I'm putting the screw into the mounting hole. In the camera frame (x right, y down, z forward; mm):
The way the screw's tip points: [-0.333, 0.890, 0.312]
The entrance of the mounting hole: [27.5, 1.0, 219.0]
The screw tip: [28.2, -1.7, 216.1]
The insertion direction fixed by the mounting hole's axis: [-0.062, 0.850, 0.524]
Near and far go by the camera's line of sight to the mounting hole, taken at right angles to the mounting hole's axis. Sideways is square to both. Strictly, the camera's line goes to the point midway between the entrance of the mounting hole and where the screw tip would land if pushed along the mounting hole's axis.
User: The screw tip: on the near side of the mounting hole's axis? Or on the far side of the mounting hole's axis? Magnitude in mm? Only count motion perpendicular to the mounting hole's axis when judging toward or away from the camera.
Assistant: near side, 1.0 mm
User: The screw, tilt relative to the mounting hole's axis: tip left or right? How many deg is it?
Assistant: left, 13 deg
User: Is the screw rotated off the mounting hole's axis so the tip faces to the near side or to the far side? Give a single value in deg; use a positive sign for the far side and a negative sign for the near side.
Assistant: -15
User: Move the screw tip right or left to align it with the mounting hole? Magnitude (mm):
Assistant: left, 0.7 mm
